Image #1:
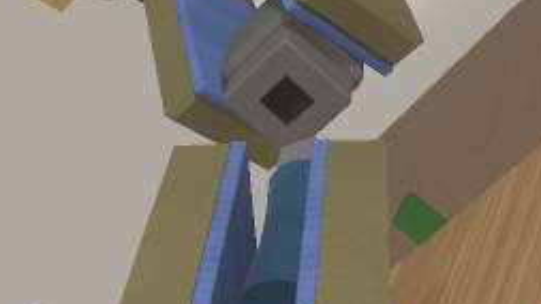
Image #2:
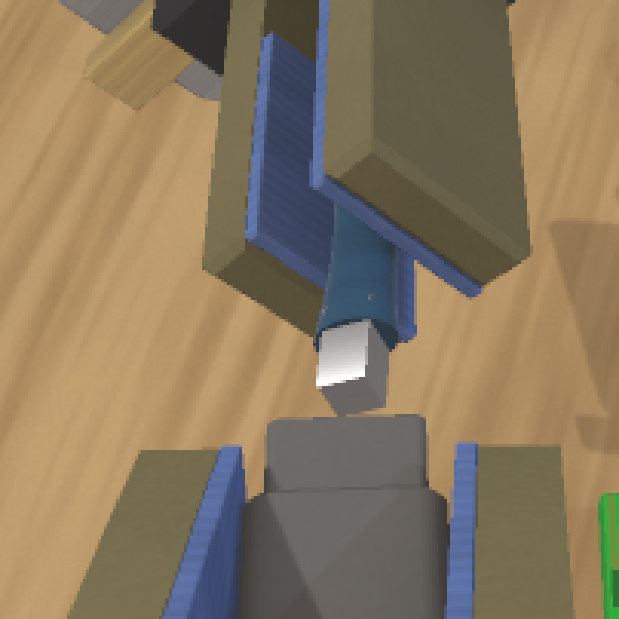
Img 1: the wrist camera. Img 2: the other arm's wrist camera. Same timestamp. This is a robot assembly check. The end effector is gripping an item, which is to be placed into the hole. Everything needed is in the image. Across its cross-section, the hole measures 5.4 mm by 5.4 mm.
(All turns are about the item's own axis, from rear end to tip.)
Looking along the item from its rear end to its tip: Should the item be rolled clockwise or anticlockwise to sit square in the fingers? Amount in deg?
clockwise, 22°

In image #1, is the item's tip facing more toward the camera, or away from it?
away
